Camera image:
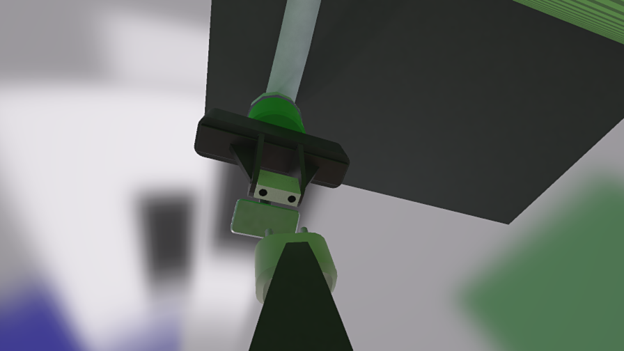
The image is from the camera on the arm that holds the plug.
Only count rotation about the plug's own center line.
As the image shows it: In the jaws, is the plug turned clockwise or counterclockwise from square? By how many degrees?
6° clockwise

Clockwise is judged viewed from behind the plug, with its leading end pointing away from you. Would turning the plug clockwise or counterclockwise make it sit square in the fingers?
Counterclockwise

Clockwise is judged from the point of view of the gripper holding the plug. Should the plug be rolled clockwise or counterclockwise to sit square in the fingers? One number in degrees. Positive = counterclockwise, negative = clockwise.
6

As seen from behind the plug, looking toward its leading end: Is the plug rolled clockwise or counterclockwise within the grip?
Clockwise

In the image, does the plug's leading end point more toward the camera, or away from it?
Away
